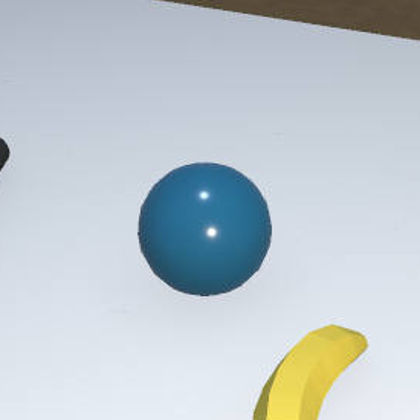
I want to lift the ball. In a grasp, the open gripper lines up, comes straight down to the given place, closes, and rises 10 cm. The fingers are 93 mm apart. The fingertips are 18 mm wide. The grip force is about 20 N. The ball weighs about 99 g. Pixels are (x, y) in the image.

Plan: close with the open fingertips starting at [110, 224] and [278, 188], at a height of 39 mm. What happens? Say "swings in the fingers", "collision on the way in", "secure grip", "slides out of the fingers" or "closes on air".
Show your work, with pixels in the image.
Way in: clear.
The fingers overlap it by 28 mm from their tips.
Width at the pads: 65 mm
Once gripped, the pads press on it about 15° from head-on.
Weight: about 99 g
Center of mass: [205, 229], 14 mm horizontally from the middle of where it's gripped
The pads can hold that.
Answer: secure grip
